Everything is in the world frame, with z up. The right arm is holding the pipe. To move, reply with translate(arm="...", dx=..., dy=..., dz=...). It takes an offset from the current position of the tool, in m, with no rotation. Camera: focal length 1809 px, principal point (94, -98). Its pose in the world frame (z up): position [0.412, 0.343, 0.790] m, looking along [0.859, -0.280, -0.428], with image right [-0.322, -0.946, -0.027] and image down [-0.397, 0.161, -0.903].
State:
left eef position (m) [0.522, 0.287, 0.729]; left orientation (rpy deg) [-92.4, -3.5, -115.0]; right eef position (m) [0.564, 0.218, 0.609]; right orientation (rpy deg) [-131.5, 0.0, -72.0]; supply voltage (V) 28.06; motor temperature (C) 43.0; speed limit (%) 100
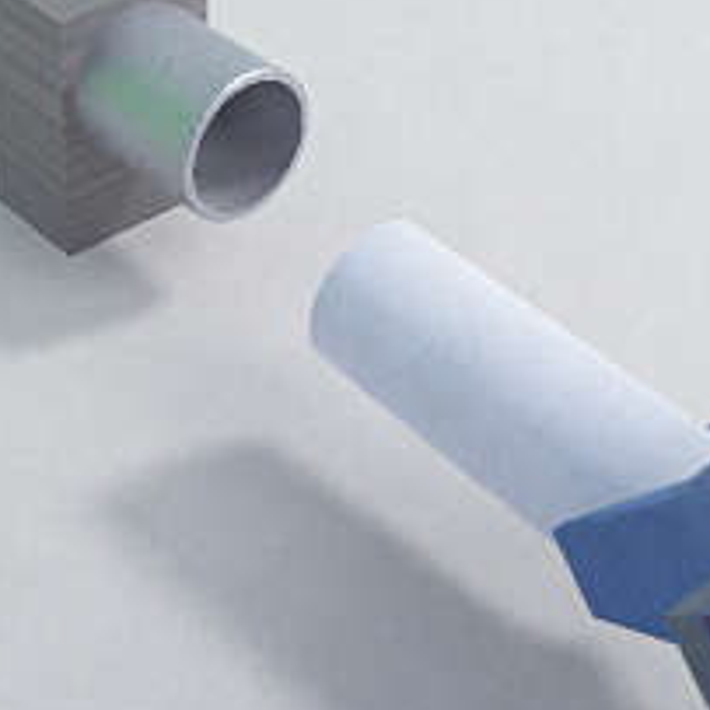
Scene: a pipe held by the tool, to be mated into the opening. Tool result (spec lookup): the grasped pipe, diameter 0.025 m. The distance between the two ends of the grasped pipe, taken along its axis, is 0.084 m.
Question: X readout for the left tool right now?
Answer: 0.522 m
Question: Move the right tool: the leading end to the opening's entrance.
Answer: translate(arm="right", dx=0.041, dy=0.002, dz=0.002)
